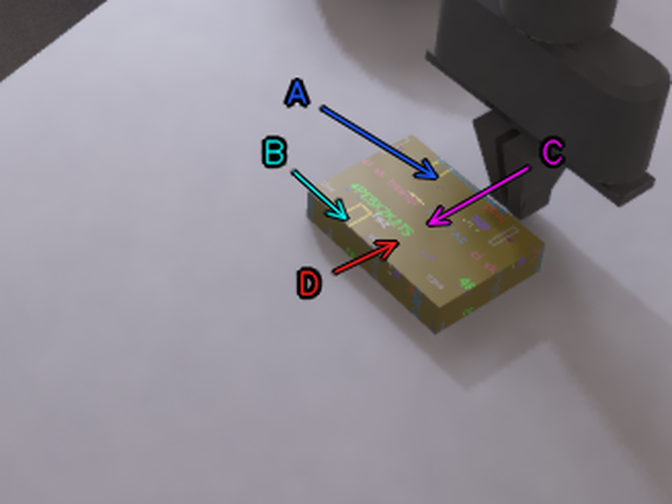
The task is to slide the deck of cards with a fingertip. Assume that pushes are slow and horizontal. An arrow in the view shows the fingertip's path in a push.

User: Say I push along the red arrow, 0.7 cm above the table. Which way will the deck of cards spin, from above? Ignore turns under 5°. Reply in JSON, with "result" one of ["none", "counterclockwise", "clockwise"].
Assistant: {"result": "none"}
